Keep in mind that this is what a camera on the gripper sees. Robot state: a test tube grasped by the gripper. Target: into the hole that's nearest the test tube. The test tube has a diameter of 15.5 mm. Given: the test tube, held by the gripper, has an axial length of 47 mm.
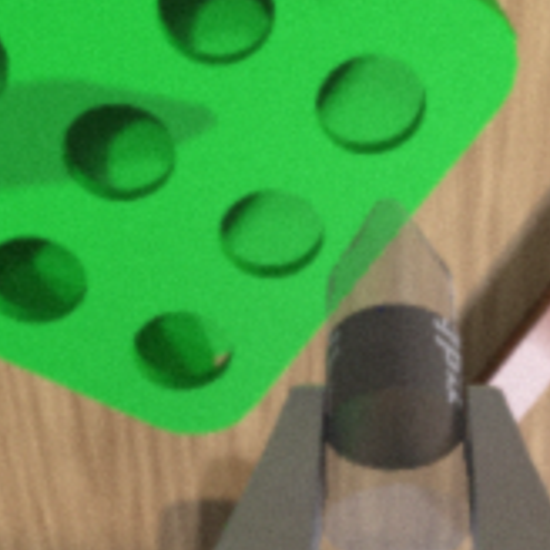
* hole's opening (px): (371, 105)
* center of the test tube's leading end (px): (387, 208)
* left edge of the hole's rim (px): (316, 117)
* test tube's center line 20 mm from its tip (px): (391, 325)
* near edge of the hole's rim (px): (360, 55)
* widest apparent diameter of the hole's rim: 111 px
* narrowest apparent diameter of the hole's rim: 99 px
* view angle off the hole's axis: 26°
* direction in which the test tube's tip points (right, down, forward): [-0.02, -0.69, 0.72]
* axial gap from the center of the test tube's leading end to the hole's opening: 22.7 mm
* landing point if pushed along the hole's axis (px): (370, 130)
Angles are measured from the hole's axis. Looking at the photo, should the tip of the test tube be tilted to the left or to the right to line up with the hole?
To the left.
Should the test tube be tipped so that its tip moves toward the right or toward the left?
Its tip should move toward the left.
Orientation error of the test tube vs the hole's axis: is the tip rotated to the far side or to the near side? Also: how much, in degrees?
near side, 12°
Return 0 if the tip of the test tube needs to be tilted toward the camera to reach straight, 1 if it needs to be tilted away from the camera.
1
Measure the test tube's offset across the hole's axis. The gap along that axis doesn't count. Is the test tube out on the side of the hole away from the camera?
Yes
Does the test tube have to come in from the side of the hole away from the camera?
Yes
